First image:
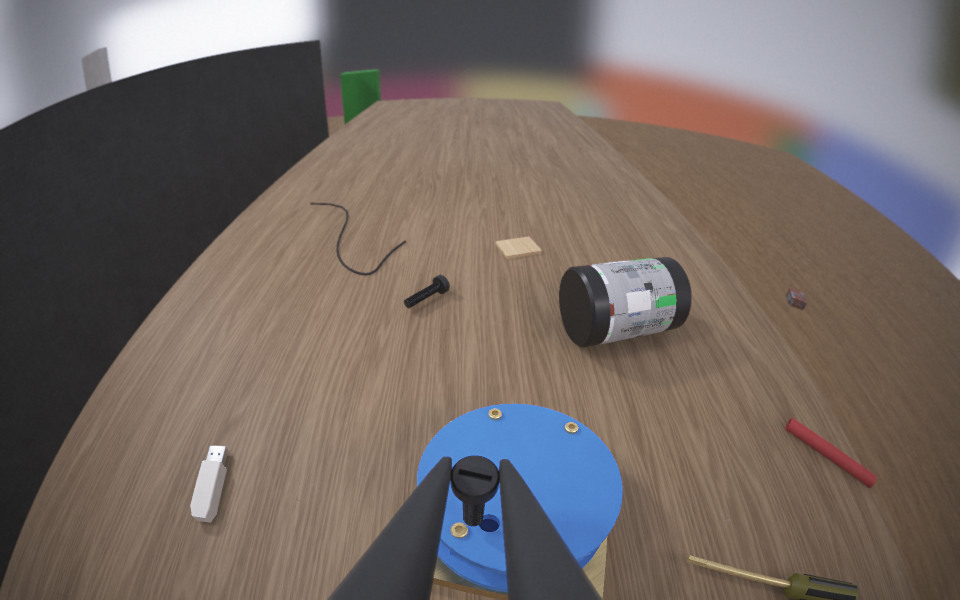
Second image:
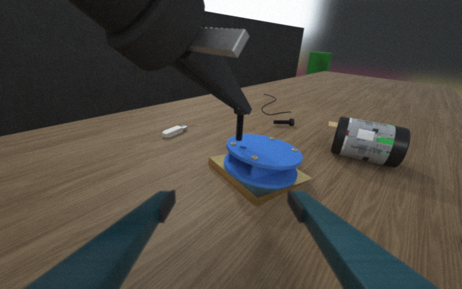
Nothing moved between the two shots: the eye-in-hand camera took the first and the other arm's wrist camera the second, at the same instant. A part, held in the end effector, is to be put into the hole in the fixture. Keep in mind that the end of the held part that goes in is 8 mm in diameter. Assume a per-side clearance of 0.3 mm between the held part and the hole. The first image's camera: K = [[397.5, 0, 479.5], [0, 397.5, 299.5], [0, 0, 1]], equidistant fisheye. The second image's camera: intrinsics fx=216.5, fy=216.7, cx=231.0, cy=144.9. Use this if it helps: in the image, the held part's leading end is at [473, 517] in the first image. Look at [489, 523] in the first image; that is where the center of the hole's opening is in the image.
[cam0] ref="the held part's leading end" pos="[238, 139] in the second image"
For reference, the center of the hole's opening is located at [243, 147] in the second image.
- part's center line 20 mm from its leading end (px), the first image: [474, 499]
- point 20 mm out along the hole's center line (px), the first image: [492, 499]
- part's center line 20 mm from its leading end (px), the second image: [239, 124]
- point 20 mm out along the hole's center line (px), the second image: [245, 131]
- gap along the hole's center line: 7.7 mm
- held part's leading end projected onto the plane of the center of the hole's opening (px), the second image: [237, 145]
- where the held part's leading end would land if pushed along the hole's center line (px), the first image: [472, 526]
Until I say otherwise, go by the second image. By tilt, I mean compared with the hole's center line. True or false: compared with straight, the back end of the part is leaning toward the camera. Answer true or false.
true
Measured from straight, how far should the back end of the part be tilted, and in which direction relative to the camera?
6°, away from the camera
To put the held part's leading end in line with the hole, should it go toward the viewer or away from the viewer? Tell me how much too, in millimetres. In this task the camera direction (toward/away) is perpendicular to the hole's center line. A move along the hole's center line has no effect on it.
2.5 mm toward
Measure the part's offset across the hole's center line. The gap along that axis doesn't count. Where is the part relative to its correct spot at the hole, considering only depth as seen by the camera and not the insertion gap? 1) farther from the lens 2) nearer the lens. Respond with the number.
1
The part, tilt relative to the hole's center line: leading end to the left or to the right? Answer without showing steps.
right
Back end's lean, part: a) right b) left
b
